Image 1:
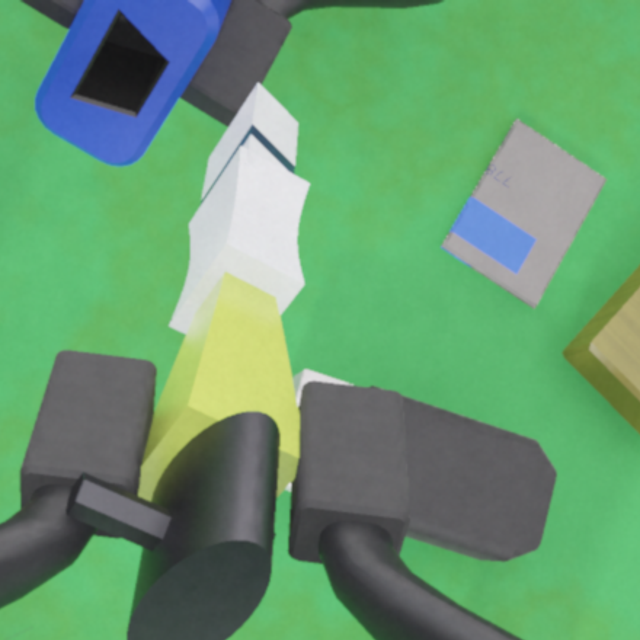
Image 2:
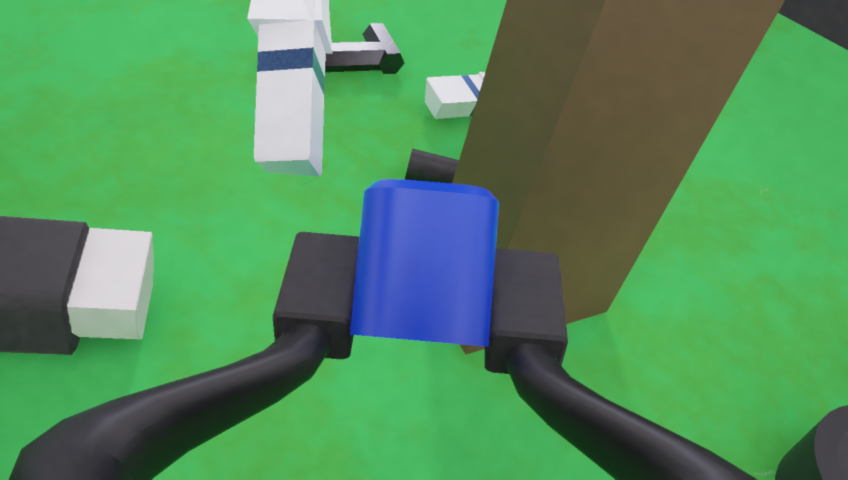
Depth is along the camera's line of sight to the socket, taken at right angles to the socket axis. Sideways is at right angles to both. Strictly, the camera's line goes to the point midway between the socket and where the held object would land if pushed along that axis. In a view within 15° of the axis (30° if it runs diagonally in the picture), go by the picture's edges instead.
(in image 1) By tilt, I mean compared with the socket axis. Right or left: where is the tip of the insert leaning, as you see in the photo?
left

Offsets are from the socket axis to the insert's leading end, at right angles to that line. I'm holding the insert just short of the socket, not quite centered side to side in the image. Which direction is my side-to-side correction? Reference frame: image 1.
Leftward.

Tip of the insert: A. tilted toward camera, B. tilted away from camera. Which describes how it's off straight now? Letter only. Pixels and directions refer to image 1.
B
